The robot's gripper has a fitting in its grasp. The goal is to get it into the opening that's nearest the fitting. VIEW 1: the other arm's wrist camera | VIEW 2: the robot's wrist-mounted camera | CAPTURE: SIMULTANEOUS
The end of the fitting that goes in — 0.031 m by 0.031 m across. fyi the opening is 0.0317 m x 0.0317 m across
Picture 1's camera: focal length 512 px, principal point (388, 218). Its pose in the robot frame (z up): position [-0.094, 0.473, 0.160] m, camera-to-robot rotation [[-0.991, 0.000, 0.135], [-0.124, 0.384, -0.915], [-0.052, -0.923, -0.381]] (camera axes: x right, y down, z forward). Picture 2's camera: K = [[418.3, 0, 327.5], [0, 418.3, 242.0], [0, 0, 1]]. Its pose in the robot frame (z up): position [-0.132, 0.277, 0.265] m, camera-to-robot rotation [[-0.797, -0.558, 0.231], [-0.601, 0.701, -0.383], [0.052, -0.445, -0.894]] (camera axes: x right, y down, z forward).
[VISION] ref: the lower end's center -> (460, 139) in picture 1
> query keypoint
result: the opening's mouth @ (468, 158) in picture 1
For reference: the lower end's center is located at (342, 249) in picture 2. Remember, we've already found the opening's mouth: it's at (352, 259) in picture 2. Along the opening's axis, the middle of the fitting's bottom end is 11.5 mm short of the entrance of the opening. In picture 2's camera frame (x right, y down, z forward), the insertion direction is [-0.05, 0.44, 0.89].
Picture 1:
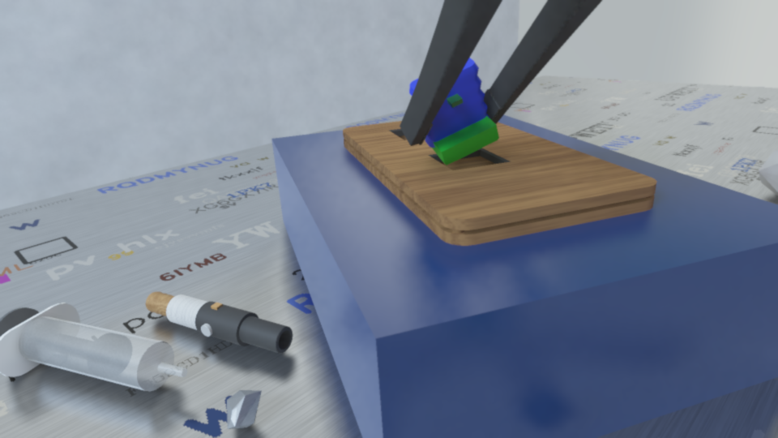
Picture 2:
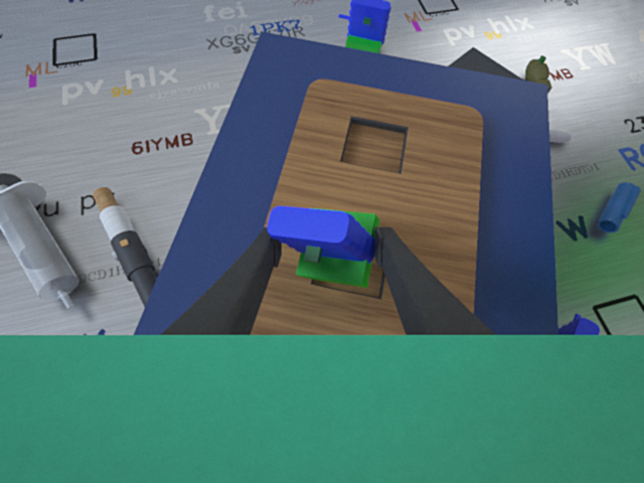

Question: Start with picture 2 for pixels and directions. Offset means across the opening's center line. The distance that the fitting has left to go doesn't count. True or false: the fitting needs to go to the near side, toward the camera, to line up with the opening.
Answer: False

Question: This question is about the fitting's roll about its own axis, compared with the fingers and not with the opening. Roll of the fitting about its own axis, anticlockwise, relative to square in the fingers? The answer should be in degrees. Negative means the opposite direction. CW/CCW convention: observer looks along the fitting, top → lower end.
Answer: -12

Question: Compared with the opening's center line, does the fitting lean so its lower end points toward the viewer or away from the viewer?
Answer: Away

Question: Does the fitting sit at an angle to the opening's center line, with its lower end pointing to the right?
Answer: Yes

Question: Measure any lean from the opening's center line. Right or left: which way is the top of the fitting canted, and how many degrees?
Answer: Left, 21 degrees

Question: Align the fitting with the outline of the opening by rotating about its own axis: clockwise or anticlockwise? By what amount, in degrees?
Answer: Anticlockwise, 2°

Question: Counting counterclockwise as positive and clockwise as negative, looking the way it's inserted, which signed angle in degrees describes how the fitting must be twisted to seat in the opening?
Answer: 2°
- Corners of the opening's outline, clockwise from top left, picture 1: (430, 155), (480, 148), (508, 161), (453, 169)
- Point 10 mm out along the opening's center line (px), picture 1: (468, 140)
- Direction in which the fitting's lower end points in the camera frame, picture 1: [0.31, 0.69, 0.66]
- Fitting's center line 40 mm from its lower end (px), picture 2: (307, 223)
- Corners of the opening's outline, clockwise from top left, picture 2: (326, 224), (389, 237), (379, 297), (312, 282)
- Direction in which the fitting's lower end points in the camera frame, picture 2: [0.35, 0.26, 0.90]
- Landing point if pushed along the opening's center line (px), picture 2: (340, 260)
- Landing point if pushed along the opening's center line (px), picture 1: (460, 160)

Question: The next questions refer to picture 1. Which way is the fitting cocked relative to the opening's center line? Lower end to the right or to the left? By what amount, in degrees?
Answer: Right, 12°

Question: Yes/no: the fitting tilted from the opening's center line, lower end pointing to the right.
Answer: Yes
